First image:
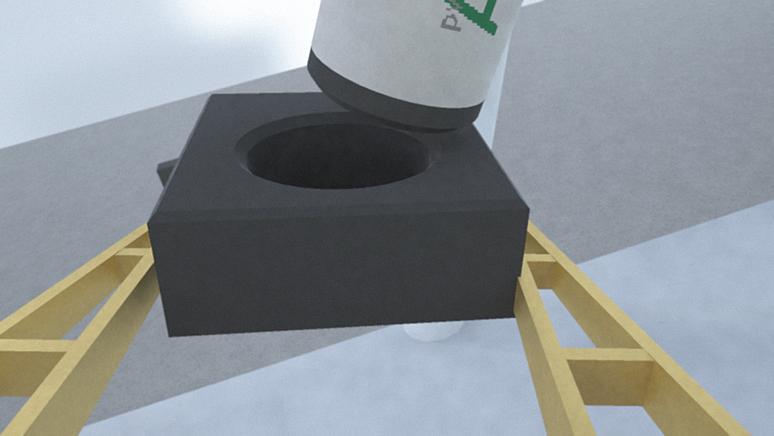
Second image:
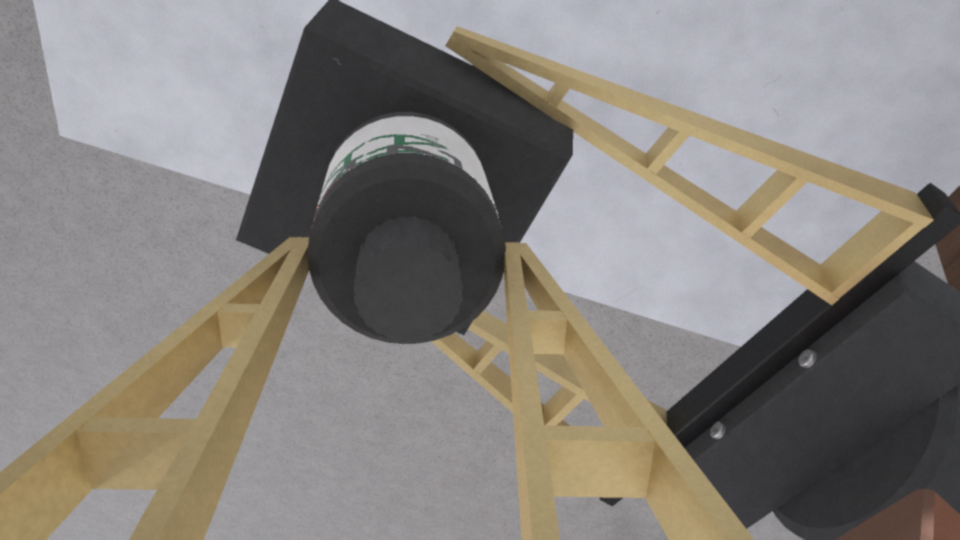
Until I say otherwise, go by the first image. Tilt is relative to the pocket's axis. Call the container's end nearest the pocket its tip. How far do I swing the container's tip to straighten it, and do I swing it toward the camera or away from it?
5°, toward the camera

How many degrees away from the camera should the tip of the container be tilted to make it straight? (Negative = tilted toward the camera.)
-5°

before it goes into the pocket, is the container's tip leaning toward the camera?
no

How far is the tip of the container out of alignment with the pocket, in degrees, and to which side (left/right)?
15 degrees, left

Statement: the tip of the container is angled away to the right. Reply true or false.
false

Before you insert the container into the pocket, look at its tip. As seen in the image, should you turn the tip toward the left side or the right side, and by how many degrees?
The right side, 15 degrees

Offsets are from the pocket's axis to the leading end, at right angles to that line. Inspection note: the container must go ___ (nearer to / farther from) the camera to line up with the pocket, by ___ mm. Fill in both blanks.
Nearer to, 4 mm

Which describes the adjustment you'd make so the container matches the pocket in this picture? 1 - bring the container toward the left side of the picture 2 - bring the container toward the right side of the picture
1

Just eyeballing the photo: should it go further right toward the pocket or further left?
It should go further left.
